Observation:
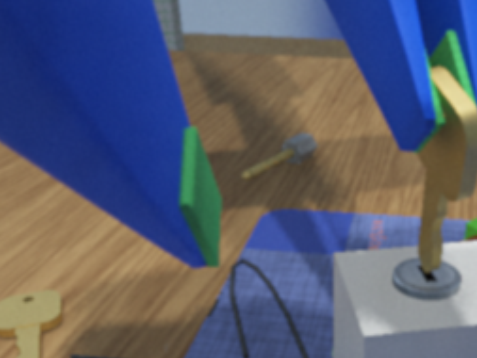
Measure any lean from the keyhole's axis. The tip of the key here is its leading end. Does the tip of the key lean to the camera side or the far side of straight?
It leans to the far side, by 21.4°.

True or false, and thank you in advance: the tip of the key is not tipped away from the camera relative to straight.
False

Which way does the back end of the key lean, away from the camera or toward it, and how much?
Toward the camera, 21.4 degrees.
